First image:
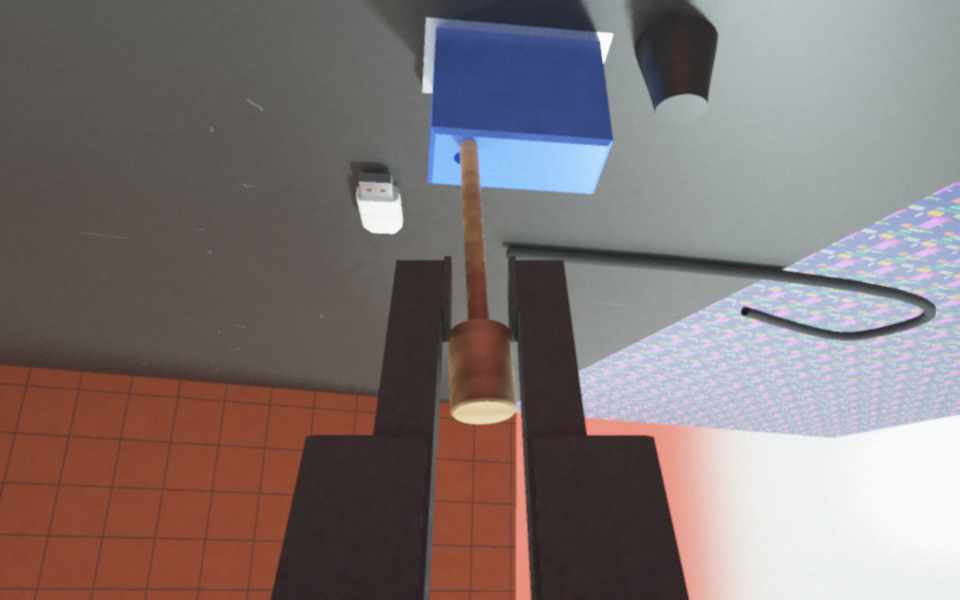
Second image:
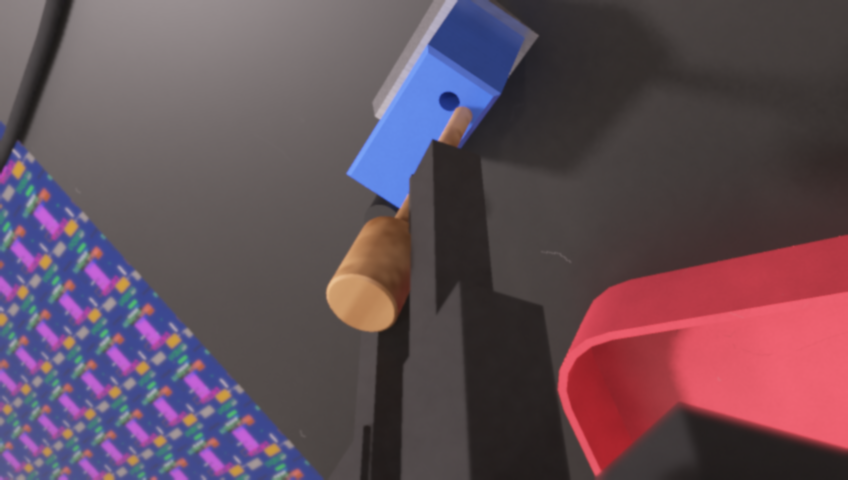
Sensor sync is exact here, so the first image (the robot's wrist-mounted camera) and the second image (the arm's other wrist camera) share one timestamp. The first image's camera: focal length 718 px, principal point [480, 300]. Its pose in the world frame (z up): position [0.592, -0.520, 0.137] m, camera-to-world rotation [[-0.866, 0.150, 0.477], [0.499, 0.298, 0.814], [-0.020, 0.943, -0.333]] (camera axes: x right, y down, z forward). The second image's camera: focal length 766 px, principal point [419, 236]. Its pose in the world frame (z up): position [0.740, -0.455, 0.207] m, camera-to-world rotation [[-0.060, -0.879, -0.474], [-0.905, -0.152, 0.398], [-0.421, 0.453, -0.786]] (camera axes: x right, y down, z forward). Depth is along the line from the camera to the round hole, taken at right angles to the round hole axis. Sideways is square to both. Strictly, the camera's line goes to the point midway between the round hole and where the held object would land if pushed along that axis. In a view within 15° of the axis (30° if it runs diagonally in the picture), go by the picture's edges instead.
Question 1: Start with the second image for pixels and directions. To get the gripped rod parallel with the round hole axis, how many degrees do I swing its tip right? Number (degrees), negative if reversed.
-1

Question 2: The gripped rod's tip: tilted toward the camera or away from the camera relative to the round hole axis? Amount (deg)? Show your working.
Tip at [463, 114]
50 mm back along its center line: [399, 233]
If it were straight, that would be at [407, 227]
The difference has a component of 9.9 px away from the camera
At about 3.91 px/mm, that's 9.9 / 3.91 = 2.5 mm
Its tail end leans asin(2.5 / 50) = 3° that way, so its tip points toward the camera
So: toward, 3°

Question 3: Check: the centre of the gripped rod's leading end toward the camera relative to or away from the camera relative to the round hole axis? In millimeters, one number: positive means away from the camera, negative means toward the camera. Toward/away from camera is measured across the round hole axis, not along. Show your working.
The second image: tip at [463, 114], round hole at [449, 101]
The first image: tip at [468, 146], round hole at [464, 158]
Let g be the gap along the axis, d the offset away from the second image's camera, and s the offset to the right in the second image
s ≈ 4.6 mm
In the second image it looks 1.2 mm out along the axis: 0.48 g + 0.88 d - 0.02 s = 1.2
In the first image it looks -2.9 mm out along the axis: 0.75 g - 0.03 d - 0.67 s = -2.9
Solving: g = 0.3 mm, d = 1.3 mm
So: 1.3
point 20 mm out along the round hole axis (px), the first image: [463, 219]
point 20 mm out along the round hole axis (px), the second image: [428, 139]
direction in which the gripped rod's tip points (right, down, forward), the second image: [0.30, -0.59, 0.75]
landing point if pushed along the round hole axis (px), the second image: [463, 114]
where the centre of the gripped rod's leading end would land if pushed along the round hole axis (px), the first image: [468, 145]

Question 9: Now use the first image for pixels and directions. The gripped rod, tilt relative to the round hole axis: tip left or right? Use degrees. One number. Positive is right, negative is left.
-3

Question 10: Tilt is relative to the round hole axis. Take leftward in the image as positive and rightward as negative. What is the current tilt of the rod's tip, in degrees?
3°
